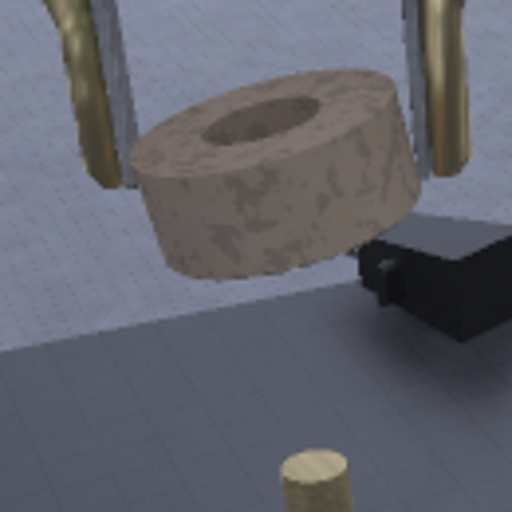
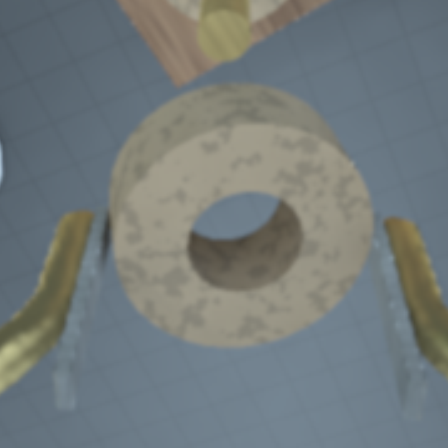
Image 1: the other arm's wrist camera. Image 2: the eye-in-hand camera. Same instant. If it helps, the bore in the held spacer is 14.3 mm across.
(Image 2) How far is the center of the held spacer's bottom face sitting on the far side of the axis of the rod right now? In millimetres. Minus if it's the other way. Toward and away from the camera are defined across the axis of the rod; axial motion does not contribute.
12.7
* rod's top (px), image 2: (224, 36)
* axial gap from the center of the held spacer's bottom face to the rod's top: 25.6 mm
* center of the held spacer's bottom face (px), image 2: (228, 193)
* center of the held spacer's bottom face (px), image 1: (293, 222)
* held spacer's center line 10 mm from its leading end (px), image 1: (267, 140)
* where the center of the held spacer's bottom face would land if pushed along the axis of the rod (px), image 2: (229, 114)
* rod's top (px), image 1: (314, 466)
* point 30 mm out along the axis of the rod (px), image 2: (221, 119)

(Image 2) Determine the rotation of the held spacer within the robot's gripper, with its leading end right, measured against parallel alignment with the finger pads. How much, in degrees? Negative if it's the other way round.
-10.0
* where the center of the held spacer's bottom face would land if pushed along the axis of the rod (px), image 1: (318, 418)
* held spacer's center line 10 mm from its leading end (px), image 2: (242, 233)

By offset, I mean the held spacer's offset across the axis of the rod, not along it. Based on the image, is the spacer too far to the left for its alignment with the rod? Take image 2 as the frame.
No

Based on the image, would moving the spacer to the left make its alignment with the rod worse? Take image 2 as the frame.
No
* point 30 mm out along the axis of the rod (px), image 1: (282, 226)

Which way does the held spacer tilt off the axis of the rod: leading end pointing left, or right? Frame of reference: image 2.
left

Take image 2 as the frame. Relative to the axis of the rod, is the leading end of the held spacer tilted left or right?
left
